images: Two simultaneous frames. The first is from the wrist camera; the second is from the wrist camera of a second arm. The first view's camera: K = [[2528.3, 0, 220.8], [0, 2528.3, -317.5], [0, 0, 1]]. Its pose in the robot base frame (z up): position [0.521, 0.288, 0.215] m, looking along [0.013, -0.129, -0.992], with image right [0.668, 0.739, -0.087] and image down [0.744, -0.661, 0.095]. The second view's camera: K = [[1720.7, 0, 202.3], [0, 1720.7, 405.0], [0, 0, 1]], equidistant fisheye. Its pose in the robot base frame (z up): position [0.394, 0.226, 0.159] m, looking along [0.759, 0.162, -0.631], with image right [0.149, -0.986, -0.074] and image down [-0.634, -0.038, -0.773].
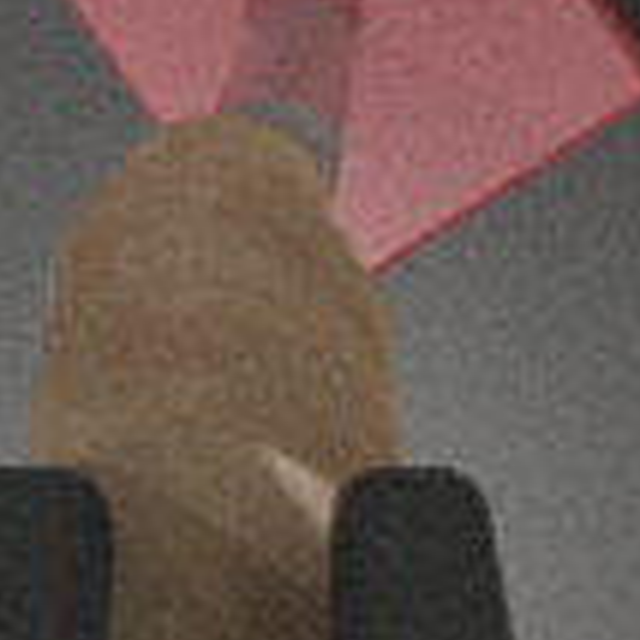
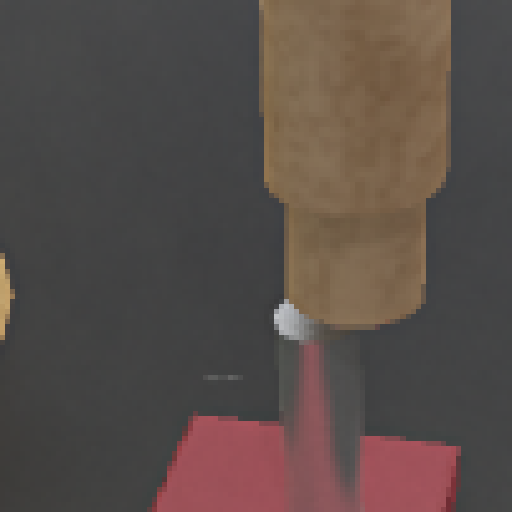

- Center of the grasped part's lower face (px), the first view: [218, 217]
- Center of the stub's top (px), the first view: [271, 165]
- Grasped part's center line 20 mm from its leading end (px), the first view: [218, 354]
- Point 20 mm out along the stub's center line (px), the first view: [249, 256]
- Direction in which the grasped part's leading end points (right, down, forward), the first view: [0.00, -0.21, 0.98]
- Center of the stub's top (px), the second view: [317, 317]
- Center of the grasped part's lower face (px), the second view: [355, 296]
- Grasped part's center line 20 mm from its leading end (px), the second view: [356, 131]
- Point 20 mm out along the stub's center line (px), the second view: [310, 167]
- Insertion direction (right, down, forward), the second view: [0.07, 0.77, 0.63]
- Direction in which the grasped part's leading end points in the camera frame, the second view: [0.04, 0.86, 0.51]
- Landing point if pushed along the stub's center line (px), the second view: [355, 319]
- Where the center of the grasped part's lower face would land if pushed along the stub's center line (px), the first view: [222, 203]

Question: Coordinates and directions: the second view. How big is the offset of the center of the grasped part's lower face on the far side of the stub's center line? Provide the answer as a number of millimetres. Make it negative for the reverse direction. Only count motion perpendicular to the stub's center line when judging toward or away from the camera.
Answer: -1

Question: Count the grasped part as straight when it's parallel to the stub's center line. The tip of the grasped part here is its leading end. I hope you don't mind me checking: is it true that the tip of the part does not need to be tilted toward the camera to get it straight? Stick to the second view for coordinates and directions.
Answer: Yes

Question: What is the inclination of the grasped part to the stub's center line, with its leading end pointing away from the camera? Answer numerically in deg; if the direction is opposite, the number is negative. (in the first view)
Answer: -5
